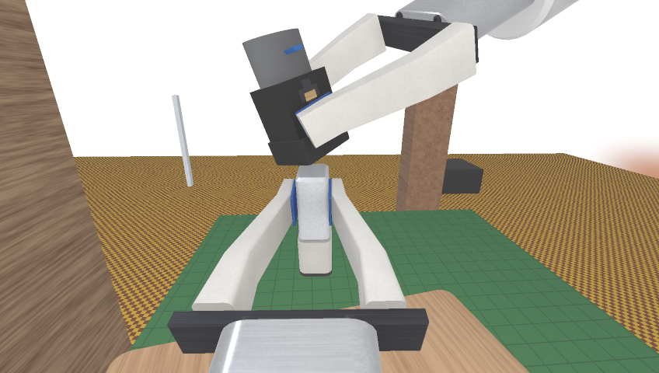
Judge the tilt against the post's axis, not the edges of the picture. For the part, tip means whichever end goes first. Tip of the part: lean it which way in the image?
Left
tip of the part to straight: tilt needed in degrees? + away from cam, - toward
+2°
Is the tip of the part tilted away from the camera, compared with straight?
No
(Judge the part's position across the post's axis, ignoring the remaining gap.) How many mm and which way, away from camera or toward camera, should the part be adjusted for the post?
6 mm toward the camera.
